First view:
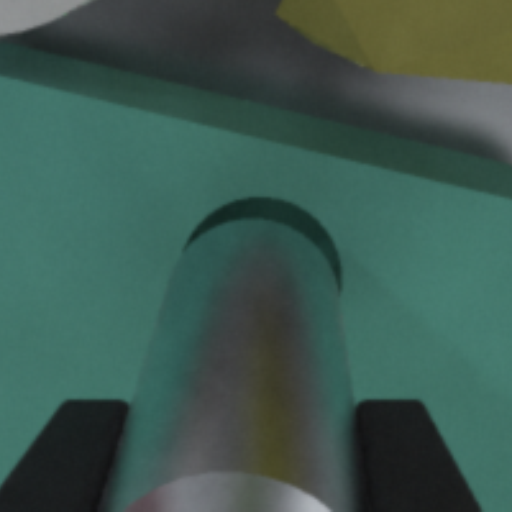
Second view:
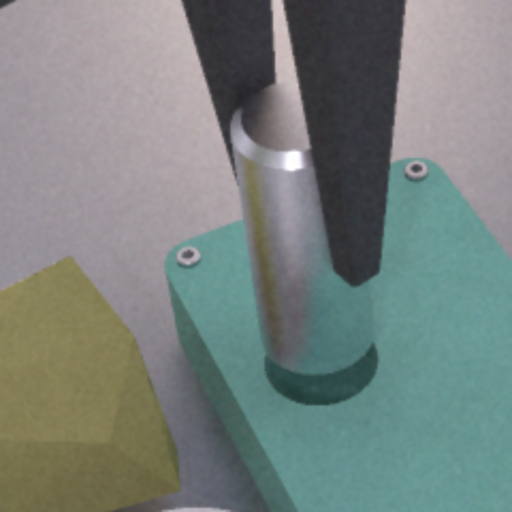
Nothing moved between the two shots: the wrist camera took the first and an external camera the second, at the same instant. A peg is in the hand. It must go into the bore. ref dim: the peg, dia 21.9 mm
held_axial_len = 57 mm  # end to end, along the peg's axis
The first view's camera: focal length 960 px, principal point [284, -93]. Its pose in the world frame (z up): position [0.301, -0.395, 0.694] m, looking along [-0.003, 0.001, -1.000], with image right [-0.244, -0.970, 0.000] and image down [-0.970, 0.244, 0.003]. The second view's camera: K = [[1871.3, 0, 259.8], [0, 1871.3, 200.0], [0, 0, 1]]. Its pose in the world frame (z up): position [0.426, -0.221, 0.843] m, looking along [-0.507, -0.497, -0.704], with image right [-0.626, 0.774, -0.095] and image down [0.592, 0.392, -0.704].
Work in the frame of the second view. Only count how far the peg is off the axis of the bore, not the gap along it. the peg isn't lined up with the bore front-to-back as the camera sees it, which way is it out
forward, toward the camera

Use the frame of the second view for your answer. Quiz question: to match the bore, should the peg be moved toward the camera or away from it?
Away from it
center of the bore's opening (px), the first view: [260, 278]
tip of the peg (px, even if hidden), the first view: [252, 299]
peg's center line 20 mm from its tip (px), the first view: [246, 377]
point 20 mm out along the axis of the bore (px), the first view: [255, 347]
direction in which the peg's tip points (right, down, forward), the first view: [0.00, 0.00, 1.00]
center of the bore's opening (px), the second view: [321, 360]
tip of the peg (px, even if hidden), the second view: [318, 337]
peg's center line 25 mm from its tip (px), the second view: [308, 246]
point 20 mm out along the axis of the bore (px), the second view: [313, 291]
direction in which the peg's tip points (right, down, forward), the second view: [0.10, 0.70, 0.70]
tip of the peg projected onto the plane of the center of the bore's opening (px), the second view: [321, 364]
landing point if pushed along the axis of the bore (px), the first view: [254, 275]
